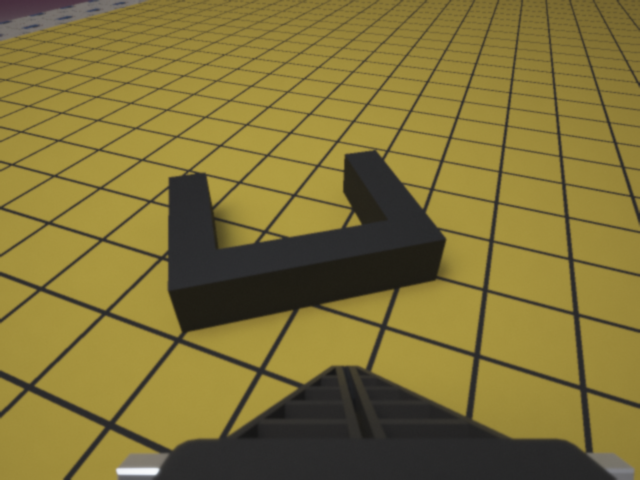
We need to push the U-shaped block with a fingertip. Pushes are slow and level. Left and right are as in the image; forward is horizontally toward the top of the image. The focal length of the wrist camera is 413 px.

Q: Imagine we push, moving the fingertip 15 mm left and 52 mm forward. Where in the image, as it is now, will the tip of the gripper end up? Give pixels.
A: [306, 272]

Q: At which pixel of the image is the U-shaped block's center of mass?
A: [300, 238]

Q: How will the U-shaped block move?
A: It slides along with almost no turn.

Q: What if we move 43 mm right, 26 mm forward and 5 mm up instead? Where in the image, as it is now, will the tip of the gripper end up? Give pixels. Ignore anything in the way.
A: [446, 310]

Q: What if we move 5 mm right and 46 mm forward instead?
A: [351, 281]

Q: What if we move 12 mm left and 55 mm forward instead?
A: [313, 268]
